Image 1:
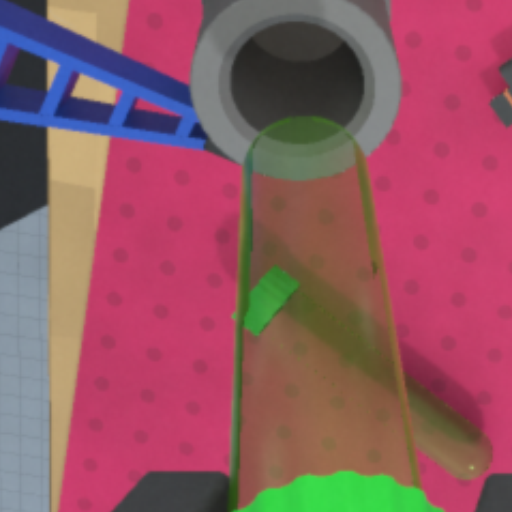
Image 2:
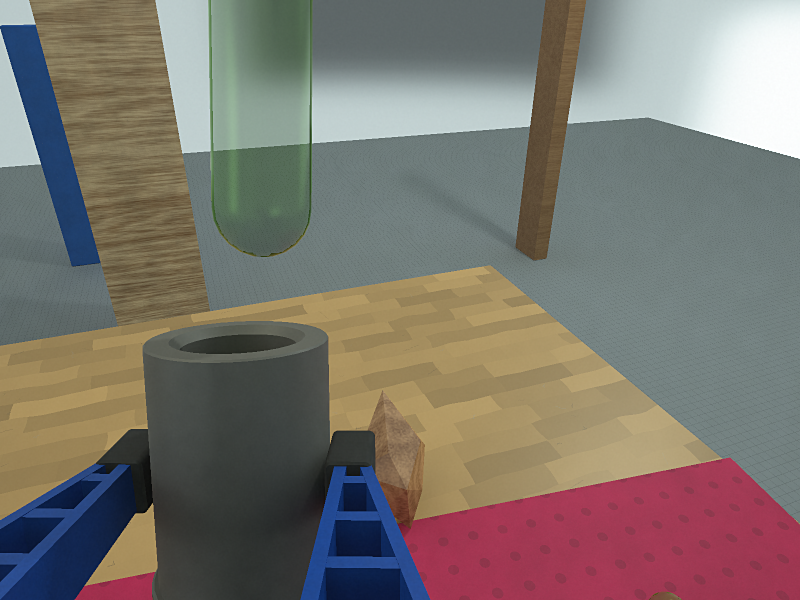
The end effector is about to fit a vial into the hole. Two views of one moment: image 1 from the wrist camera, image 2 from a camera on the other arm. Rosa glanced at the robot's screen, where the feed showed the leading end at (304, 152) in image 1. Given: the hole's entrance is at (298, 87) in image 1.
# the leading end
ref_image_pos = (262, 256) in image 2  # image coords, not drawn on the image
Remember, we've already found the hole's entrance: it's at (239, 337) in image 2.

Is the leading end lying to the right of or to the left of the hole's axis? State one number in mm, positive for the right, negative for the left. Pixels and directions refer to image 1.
1.1
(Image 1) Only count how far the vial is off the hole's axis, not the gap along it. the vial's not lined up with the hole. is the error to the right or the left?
to the right
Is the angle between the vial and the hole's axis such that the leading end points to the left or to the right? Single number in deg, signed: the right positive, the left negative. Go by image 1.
-1
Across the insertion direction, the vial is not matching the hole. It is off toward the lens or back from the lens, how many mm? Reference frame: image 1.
Back from the lens, 6.0 mm.
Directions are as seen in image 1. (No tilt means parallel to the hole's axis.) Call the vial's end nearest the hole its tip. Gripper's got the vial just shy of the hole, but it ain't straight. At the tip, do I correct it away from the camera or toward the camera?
Away
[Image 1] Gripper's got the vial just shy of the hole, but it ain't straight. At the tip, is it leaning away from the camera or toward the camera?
Toward
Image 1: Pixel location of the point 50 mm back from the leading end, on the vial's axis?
(313, 292)
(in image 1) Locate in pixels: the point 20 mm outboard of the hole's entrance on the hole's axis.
(298, 125)
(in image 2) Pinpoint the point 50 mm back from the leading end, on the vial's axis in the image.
(261, 21)
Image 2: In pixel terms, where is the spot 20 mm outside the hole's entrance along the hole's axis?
(235, 247)
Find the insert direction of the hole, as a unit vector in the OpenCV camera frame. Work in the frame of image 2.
[0.00, 0.99, 0.16]
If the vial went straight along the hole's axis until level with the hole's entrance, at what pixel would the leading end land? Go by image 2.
(265, 334)
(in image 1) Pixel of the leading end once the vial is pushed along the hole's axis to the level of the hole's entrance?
(304, 117)
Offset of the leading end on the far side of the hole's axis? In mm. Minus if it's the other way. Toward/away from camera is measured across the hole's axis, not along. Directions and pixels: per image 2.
1.9
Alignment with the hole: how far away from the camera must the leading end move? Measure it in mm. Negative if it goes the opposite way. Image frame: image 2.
-1.9
